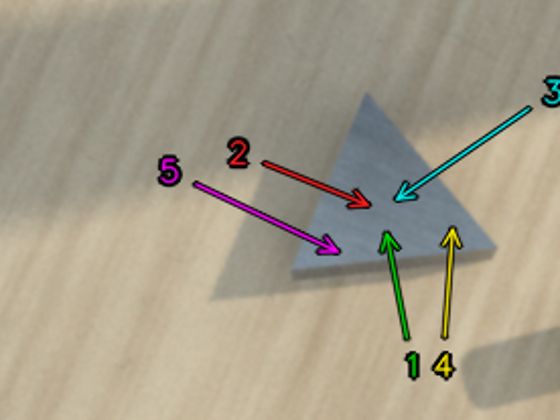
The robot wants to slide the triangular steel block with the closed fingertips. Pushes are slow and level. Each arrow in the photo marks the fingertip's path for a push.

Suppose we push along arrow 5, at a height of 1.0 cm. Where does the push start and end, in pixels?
From [195, 184] to [336, 251]

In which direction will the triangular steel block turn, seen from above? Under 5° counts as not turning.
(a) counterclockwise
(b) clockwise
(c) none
a
